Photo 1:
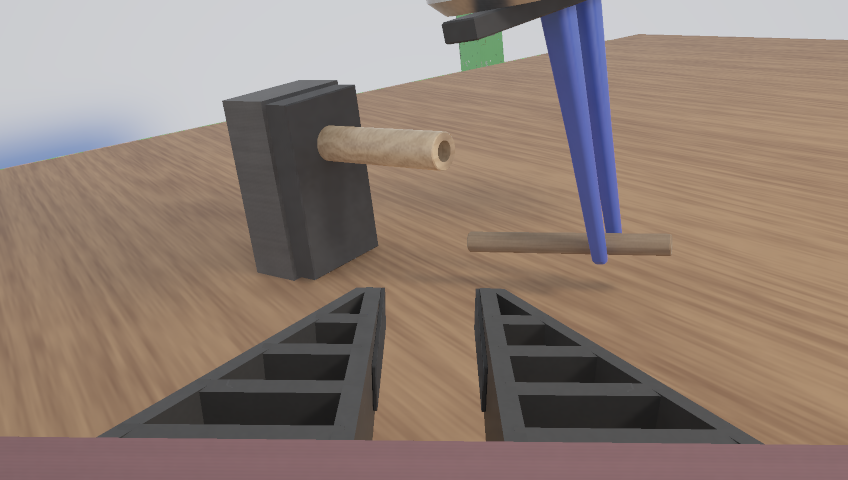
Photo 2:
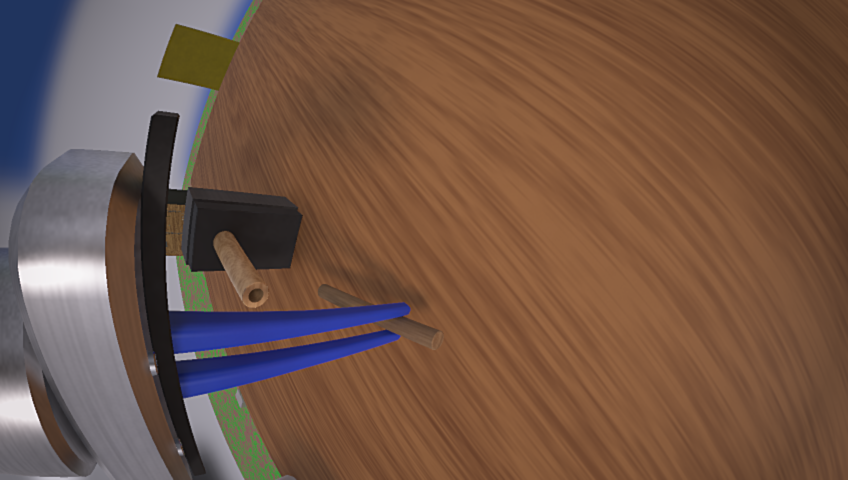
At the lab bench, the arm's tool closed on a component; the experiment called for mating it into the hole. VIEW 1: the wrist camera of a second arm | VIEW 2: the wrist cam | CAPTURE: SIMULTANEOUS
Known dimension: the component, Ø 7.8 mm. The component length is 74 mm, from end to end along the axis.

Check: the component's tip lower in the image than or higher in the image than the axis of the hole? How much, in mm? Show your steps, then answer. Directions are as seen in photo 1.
Tip at (469, 241), hole at (444, 151)
Gap along the axis ≈ 5.4 mm
Pushed straight in, it lands at (458, 239)
Its miss has a component of 86.5 px down in the image
Scale that way ≈ 2.64 px/mm
Offset = 86.5 / 2.64 = 32.8 mm
Answer: Lower, 32.8 mm

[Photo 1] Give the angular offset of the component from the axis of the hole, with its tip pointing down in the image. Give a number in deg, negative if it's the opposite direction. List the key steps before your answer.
Tip at (469, 241)
50 mm back along its center line: (601, 243)
If it were straight, that would be at (589, 260)
The difference has a component of 15.9 px up in the image
At about 2.83 px/mm, that's 15.9 / 2.83 = 5.6 mm
Its rear end leans asin(5.6 / 50) = 6° that way, so its tip points down in the image
Answer: 6

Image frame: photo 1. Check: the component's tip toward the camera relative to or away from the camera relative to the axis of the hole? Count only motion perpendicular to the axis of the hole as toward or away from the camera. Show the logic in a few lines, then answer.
Photo 1: tip at (469, 241), hole at (444, 151)
Photo 2: tip at (323, 290), hole at (255, 295)
Let g be the gap along the axis, d the offset away from photo 1's camera, and s the offset downward in photo 1
s ≈ 32.8 mm
In photo 1 it looks 12.3 mm out along the axis: 0.81 g + 0.59 d - 0.04 s = 12.3
In photo 2 it looks 17.5 mm out along the axis: 0.65 g - 0.42 d + 0.63 s = 17.5
Solving: g = 5.3 mm, d = 15.8 mm
Answer: Away

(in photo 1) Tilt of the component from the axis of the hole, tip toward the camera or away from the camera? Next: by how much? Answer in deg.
Toward, 15°
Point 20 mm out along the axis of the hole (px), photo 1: (489, 154)
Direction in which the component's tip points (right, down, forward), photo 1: [-0.93, -0.01, 0.37]
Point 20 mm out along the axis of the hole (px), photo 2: (272, 320)
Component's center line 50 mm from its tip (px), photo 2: (391, 321)
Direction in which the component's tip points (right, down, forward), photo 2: [-0.79, -0.15, 0.60]
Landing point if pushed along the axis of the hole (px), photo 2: (318, 285)

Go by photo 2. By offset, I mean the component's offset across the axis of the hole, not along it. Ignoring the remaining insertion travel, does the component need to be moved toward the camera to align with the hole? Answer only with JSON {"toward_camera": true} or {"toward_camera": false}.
{"toward_camera": true}

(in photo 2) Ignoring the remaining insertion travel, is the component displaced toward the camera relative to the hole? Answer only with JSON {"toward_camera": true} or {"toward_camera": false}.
{"toward_camera": false}
